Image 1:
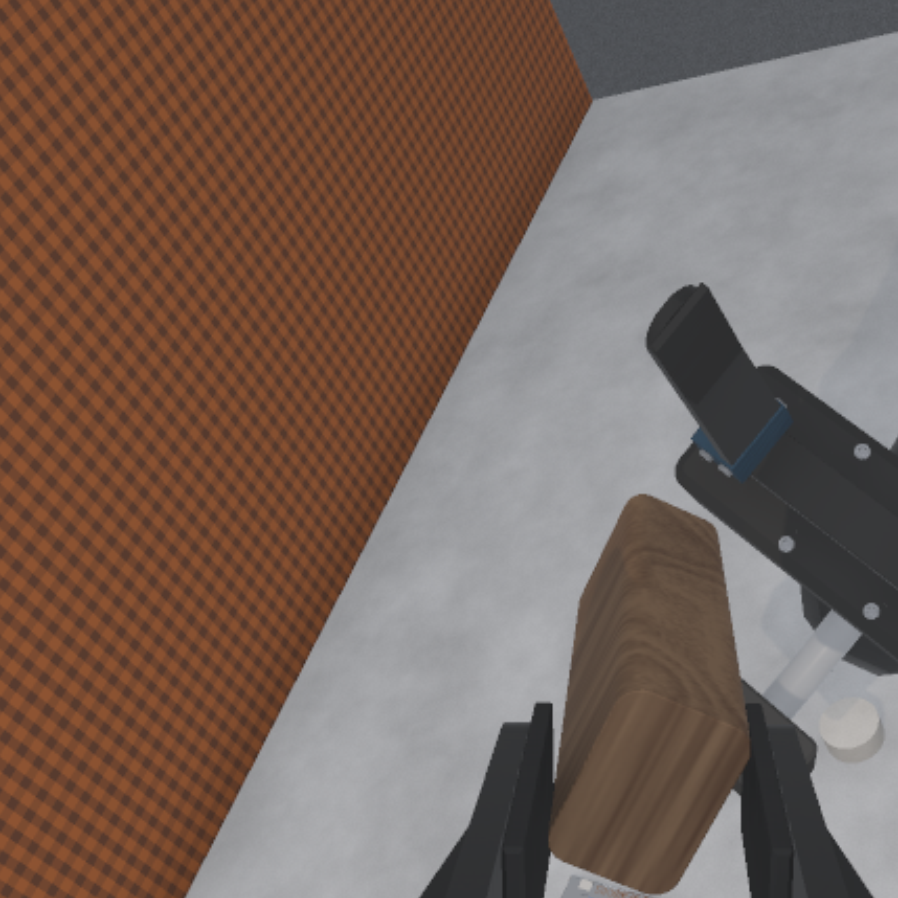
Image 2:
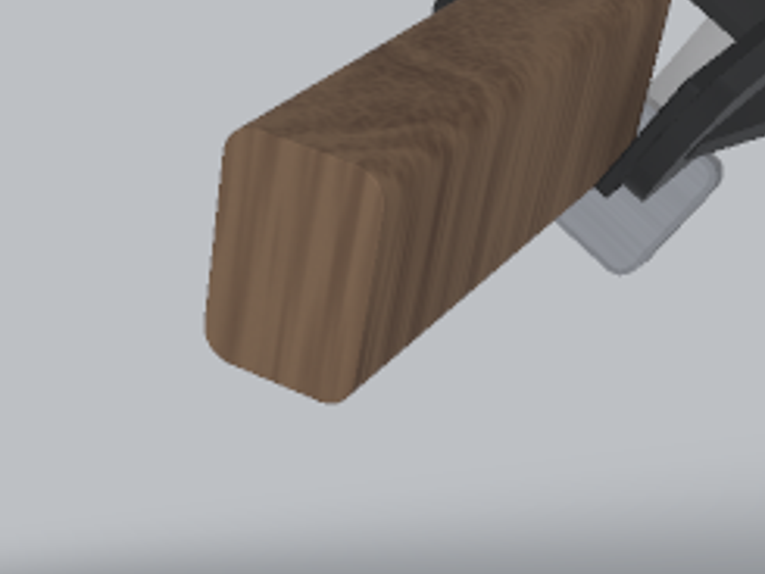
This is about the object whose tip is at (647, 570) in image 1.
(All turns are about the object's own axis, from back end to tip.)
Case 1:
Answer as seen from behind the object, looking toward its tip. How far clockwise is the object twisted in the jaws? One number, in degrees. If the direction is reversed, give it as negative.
+25

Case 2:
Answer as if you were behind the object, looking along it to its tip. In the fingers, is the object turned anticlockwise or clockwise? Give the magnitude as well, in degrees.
25° clockwise

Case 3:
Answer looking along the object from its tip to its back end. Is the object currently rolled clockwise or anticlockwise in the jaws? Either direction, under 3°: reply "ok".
Anticlockwise
